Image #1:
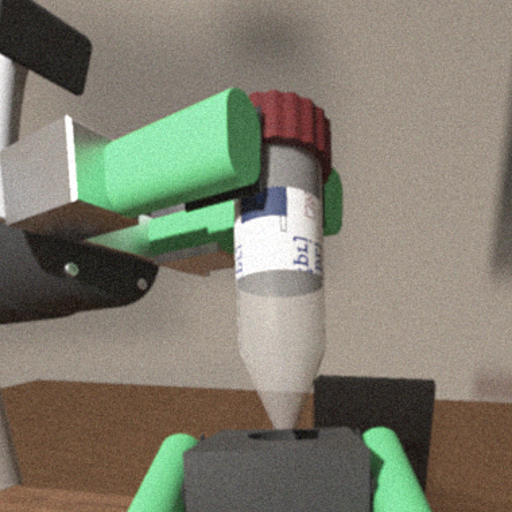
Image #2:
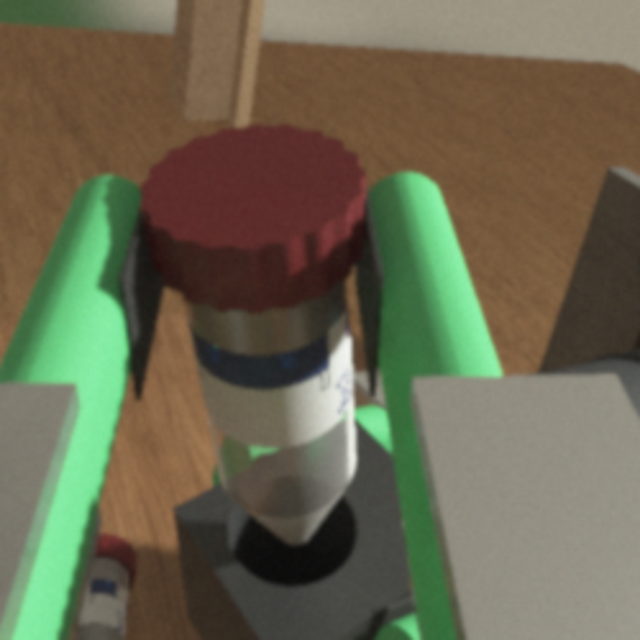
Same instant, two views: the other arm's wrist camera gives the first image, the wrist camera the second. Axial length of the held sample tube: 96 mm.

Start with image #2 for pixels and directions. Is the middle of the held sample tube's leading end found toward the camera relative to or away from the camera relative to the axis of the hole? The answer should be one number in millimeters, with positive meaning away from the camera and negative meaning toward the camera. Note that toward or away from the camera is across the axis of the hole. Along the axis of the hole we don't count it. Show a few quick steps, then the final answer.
Image #2: tip at (295, 530), hole at (292, 527)
Image #1: tip at (285, 428), hole at (292, 434)
Let g be the gap along the axis, d the offset away from image #2's camera, and s the offset to the right in image #2
s ≈ 0.7 mm
In image #2 it looks -0.5 mm out along the axis: 0.6 g + 0.8 d = -0.5
In image #1 it looks 2.1 mm out along the axis: 0.99 g - 0.07 d - 0.1 s = 2.1
Solving: g = 2.0 mm, d = -2.2 mm
Answer: -2.2

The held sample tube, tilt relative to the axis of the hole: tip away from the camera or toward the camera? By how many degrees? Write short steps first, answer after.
If it were straight, the held sample tube would be seen about 37° from end-on
It's seen about 34° from end-on
Its back end leans 37 - 34 = 3° toward the camera, so its tip points away from the camera
Answer: away, 3°

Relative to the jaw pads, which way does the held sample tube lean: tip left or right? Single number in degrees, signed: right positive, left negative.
+4

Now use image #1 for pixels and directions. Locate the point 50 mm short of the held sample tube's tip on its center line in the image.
(280, 277)

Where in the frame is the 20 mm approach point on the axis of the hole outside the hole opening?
(290, 374)

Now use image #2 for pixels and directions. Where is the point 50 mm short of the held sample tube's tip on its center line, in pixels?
(277, 379)

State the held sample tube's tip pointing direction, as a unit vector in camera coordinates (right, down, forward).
[0.06, 0.80, 0.60]

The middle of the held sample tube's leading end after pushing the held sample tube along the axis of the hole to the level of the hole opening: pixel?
(295, 535)

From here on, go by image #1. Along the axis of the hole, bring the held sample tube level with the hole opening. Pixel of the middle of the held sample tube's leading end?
(285, 434)

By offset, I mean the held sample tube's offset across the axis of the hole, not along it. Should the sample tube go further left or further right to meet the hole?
right

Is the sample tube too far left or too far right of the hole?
left
